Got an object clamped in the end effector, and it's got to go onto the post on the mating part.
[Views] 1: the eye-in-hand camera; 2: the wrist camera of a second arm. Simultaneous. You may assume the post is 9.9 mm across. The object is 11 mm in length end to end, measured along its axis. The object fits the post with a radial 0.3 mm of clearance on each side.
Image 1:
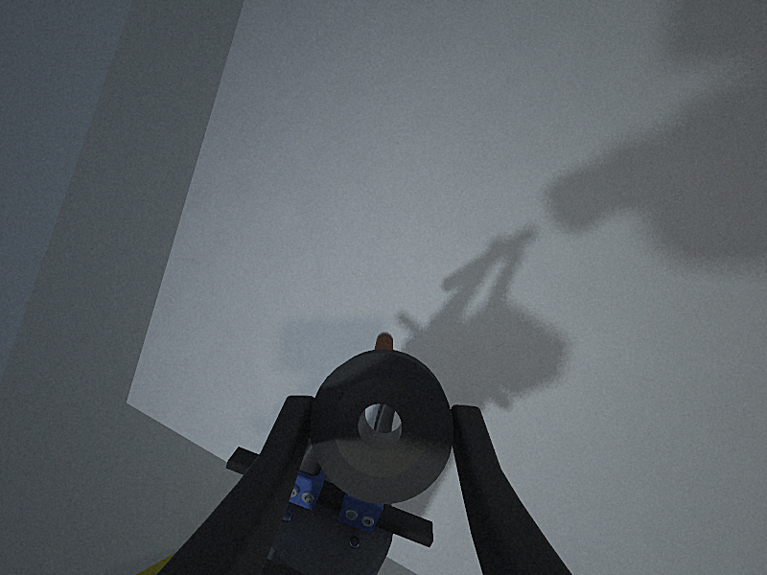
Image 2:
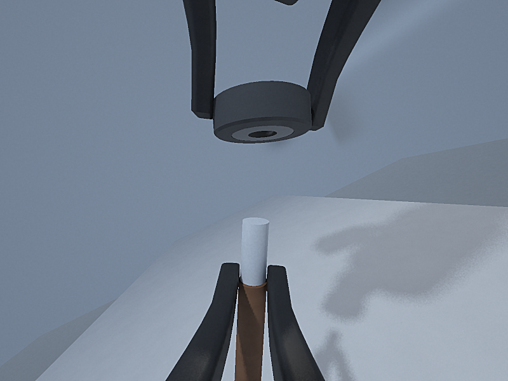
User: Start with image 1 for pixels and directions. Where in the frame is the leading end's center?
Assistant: [384, 413]
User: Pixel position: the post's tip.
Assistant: [381, 383]
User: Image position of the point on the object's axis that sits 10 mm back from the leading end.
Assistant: [380, 425]
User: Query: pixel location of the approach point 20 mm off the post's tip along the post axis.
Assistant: [379, 403]
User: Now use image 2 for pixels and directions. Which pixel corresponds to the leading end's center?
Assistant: [262, 134]
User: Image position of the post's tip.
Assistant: [255, 220]
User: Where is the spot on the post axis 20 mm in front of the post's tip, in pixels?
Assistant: [258, 166]
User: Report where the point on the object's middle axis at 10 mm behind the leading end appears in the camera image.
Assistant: [260, 106]
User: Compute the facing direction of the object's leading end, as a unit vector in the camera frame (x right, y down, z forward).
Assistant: [0.06, 1.00, 0.05]
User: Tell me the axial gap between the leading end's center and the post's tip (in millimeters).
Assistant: 32
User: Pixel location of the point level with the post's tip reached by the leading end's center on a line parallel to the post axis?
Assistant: [258, 219]
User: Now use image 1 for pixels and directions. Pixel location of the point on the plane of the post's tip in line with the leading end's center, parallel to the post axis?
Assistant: [385, 377]
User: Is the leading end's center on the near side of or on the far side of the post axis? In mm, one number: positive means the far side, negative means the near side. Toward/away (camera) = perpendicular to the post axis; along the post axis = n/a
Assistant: -2
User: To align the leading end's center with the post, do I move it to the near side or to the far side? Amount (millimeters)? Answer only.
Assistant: 2 mm to the far side
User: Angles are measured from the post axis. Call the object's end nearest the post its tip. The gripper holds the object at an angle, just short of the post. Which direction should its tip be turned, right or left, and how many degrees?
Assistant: Left, 5 degrees
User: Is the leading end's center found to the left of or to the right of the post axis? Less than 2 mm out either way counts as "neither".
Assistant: neither
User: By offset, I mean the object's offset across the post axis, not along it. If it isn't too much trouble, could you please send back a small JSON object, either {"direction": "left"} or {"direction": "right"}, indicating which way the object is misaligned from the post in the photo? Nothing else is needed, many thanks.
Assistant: {"direction": "right"}
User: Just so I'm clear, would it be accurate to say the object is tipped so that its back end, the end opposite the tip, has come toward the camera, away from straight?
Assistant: Yes
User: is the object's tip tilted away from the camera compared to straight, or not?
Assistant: yes
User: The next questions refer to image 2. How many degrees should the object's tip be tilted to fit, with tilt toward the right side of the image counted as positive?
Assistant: -7°
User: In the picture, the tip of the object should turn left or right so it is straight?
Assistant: left
